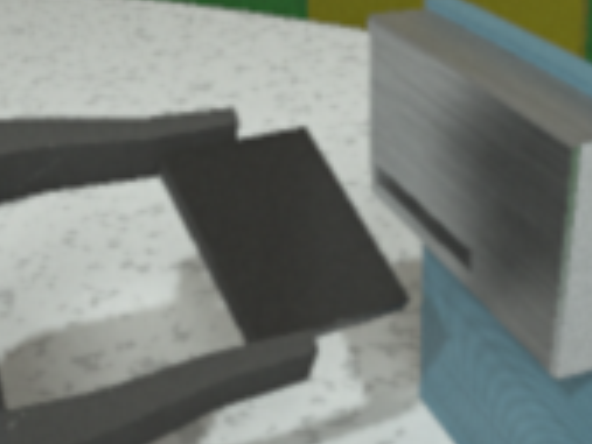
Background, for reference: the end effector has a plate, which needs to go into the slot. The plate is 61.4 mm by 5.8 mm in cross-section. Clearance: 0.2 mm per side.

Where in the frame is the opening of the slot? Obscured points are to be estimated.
(419, 213)

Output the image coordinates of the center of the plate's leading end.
(352, 214)

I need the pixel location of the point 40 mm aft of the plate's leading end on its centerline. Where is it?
(227, 246)

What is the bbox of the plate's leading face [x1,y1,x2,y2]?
[299, 125, 411, 310]

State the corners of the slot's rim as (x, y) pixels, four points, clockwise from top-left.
(376, 162), (471, 251), (470, 273), (376, 181)

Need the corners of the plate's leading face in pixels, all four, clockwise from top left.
(306, 125), (411, 299), (402, 310), (299, 137)

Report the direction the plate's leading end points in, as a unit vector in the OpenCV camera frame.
[0.80, -0.30, 0.52]

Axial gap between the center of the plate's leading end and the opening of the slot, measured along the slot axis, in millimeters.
17 mm

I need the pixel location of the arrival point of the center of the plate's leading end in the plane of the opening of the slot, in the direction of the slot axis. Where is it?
(408, 204)

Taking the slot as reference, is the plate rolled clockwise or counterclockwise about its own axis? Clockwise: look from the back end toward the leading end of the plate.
clockwise

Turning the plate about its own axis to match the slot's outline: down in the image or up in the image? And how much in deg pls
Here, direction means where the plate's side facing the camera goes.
up, 32 degrees

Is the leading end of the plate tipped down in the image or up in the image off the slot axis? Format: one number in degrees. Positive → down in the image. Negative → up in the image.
-3

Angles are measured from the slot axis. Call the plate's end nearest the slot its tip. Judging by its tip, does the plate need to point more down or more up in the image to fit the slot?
down

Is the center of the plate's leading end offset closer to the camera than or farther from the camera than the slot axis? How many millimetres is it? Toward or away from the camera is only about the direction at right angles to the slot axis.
Hard to tell from this view: probably between 5 mm farther and 16 mm farther. A closer look or another angle would help.

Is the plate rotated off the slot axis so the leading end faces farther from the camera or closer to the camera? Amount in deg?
farther, 15 degrees

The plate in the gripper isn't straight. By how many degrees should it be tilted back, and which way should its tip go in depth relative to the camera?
15°, tip toward the camera
